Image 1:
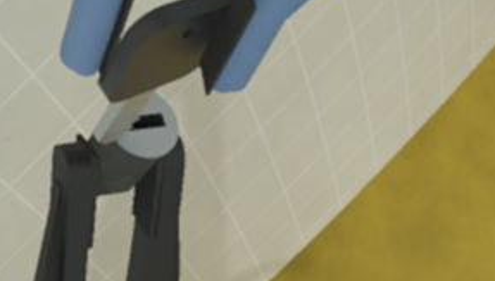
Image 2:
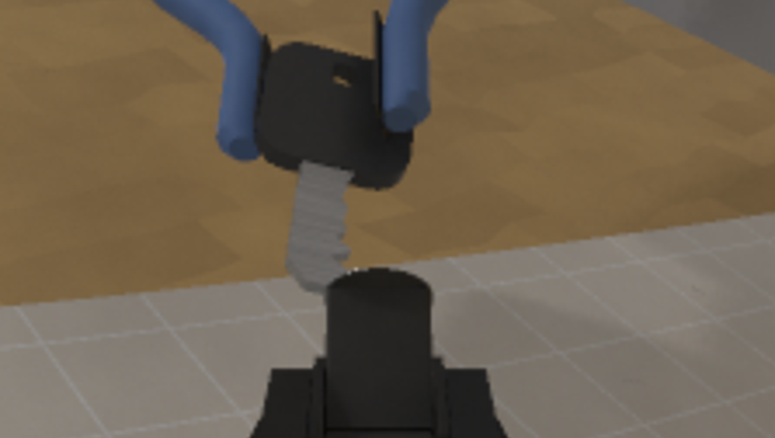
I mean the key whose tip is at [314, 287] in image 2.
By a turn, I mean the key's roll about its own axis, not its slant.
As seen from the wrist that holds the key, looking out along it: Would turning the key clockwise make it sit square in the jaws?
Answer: Yes
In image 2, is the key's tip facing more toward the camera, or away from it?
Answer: Toward
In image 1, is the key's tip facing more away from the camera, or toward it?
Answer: Away
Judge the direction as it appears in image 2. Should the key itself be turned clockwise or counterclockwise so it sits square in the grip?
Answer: Counterclockwise
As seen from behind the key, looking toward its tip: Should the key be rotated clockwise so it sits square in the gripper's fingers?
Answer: Yes
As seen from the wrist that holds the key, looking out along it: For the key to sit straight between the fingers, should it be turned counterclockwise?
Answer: No
